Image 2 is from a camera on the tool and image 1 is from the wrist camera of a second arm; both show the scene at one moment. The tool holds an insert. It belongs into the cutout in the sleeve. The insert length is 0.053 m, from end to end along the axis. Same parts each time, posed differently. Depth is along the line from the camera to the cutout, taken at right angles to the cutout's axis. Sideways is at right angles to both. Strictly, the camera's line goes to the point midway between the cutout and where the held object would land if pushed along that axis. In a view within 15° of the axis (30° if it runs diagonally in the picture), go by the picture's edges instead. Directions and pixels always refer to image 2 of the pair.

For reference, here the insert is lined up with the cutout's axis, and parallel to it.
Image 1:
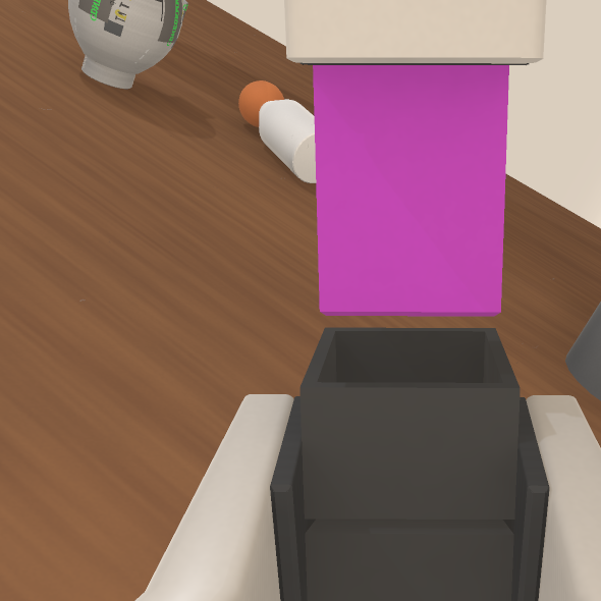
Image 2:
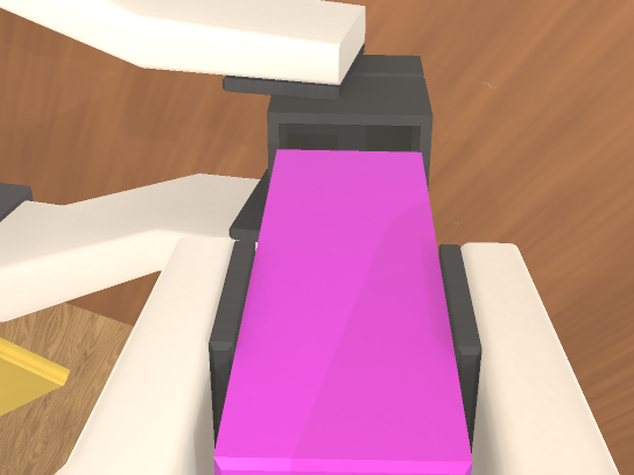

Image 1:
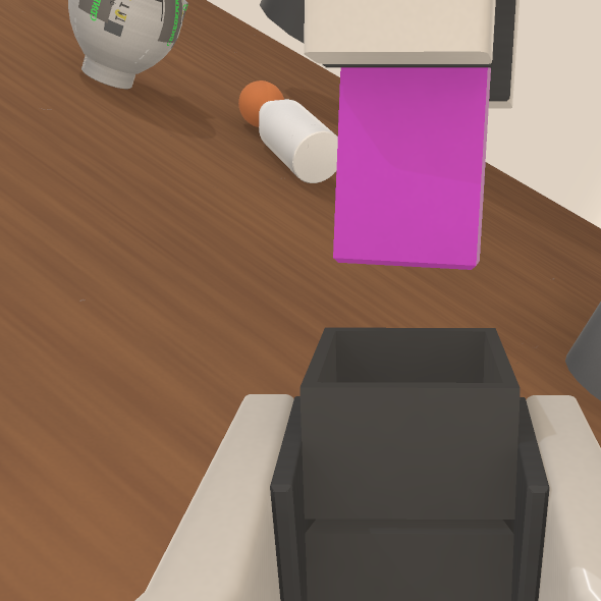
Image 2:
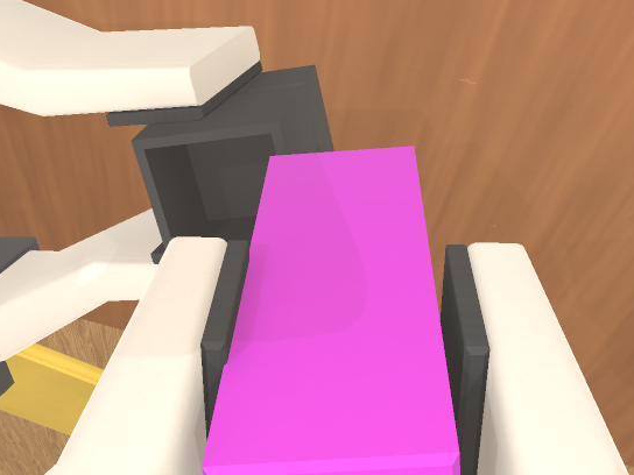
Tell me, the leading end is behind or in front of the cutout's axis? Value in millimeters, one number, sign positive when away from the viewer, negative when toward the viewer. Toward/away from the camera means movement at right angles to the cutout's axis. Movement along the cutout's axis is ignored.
-11.7

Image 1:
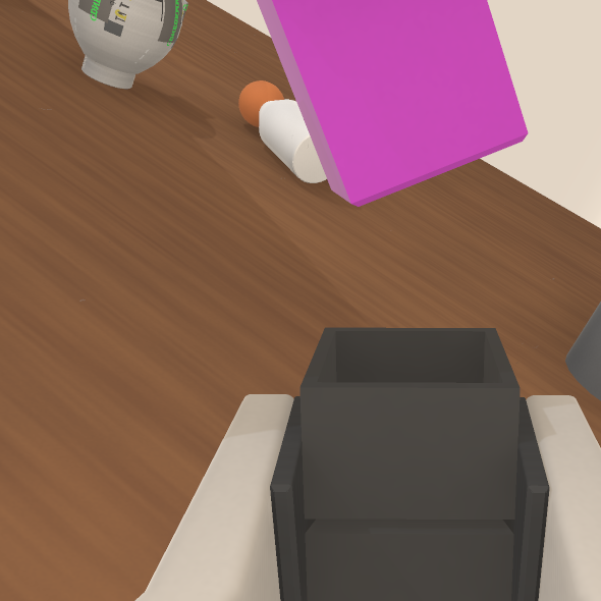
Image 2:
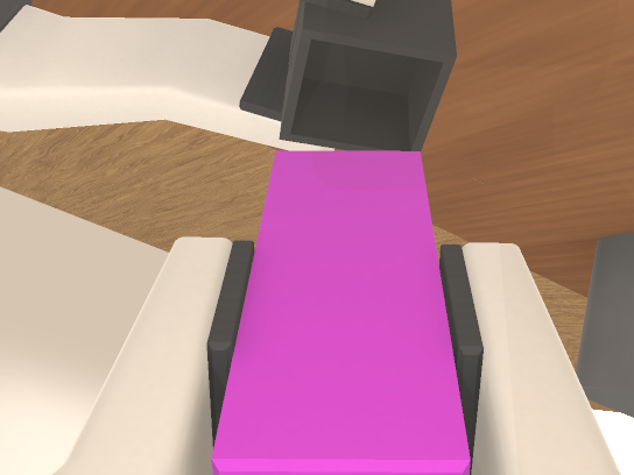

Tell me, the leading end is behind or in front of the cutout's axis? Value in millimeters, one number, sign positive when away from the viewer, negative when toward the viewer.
0.9

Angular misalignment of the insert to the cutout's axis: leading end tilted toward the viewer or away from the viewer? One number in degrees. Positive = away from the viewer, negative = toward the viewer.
20

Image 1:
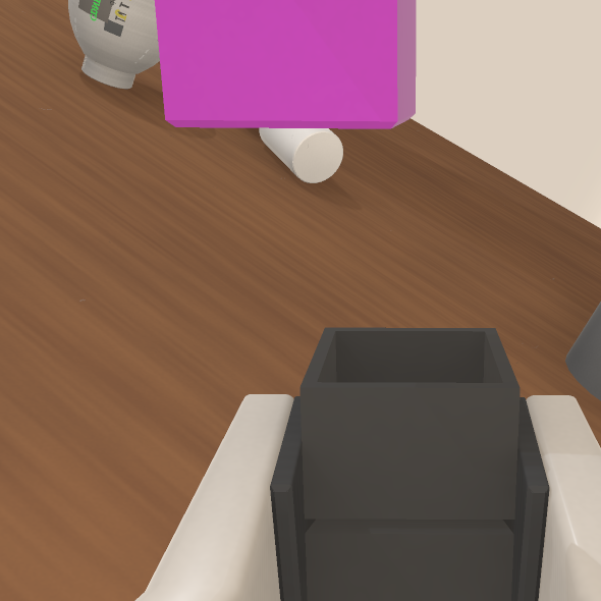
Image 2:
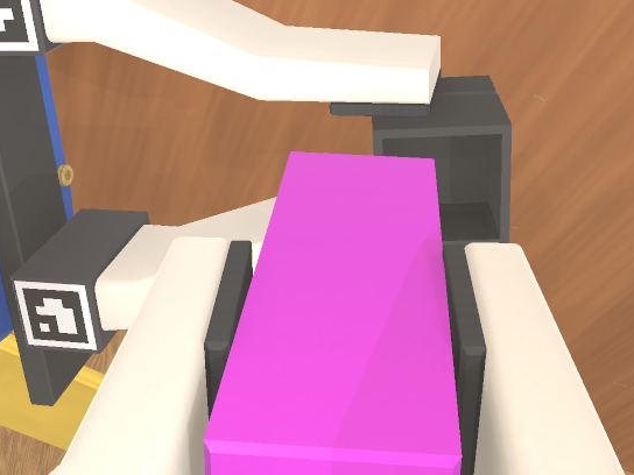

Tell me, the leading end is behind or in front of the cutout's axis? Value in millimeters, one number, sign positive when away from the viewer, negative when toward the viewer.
-10.5

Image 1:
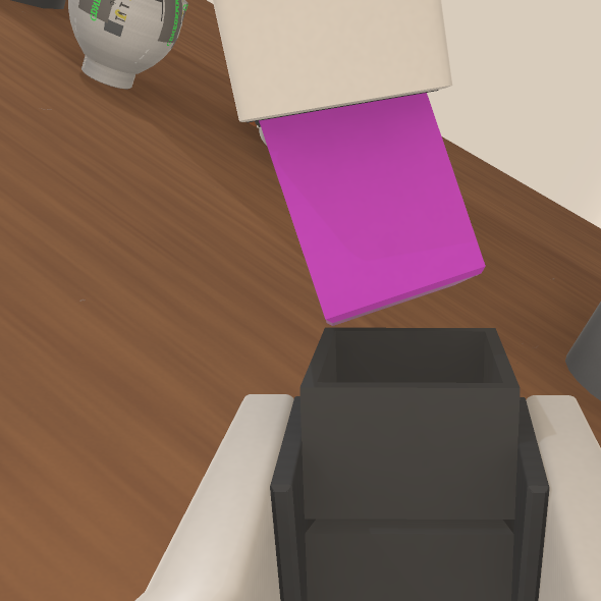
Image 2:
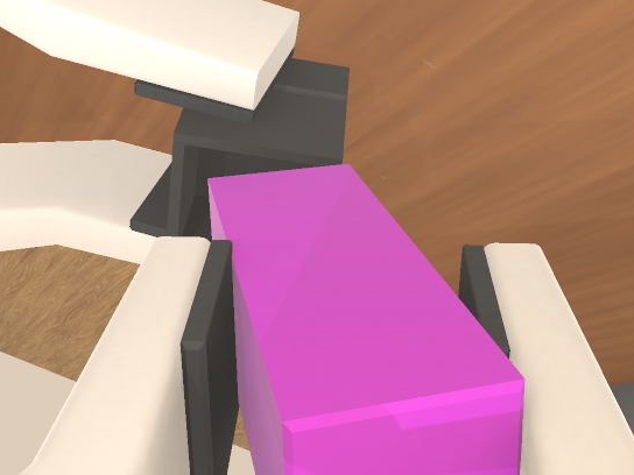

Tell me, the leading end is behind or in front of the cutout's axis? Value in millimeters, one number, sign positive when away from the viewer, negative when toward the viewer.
-1.3

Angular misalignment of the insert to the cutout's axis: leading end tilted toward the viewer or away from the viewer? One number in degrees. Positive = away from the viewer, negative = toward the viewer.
20

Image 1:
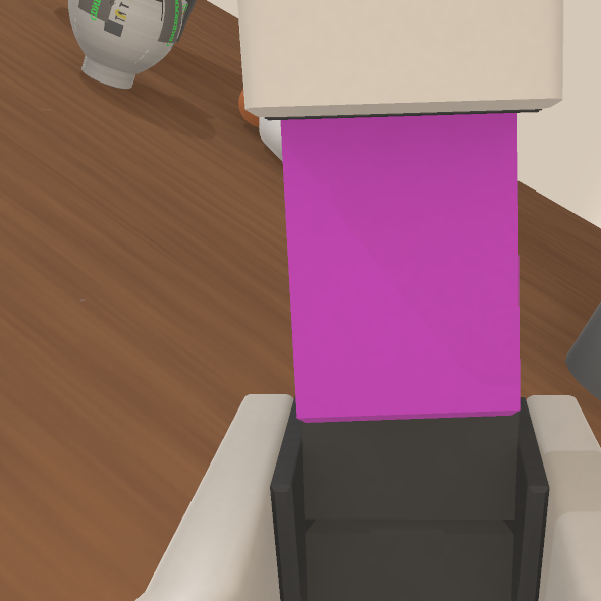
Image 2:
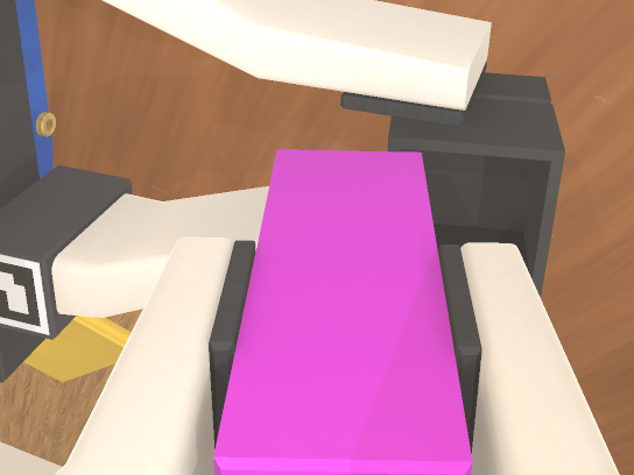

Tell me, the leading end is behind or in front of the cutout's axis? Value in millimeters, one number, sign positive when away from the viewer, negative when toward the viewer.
-0.1

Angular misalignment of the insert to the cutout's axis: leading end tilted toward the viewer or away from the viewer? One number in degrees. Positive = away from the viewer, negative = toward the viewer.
2
